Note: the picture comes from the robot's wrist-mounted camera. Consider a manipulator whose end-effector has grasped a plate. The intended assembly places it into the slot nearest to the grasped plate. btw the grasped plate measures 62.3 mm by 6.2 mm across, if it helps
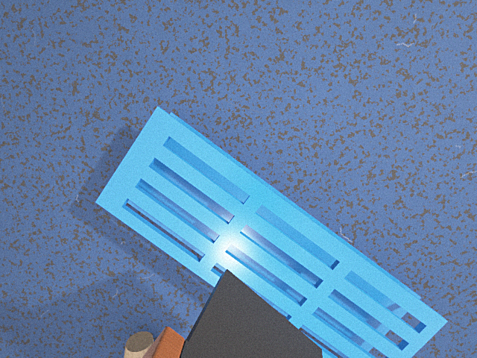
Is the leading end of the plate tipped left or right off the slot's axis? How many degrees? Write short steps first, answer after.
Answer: Leading end at (270, 311)
20 mm back along its center line: (264, 344)
If it were straight, that would be at (273, 342)
The difference has a component of 9.6 px left
At about 2.28 px/mm, that's 9.6 / 2.28 = 4.2 mm
Its rear end leans asin(4.2 / 20) = 12° that way, so its leading end points right
So: 12 degrees right
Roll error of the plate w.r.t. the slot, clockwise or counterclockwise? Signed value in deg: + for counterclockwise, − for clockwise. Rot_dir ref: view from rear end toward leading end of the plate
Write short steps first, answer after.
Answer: Across its leading end, its midline runs from (224, 272) to (317, 351)
Matched to the slot, that would run from (223, 272) to (318, 351)
So it's rolled about 1° clockwise
So: -1
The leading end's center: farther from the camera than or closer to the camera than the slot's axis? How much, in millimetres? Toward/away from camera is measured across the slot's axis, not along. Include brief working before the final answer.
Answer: Leading end at (270, 311), slot at (266, 275)
Gap along the axis ≈ 33.8 mm
Pushed straight in, it lands at (265, 275)
Its miss has a component of 0.4 px farther from the camera
Scale that way ≈ 1.41 px/mm
Offset = 0.4 / 1.41 = 0.3 mm
So: 0.3 mm farther
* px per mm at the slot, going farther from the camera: 1.4
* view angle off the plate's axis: 42 degrees
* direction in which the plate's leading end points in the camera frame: [0.25, -0.21, 0.94]
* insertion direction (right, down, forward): [0.05, -0.13, 0.99]
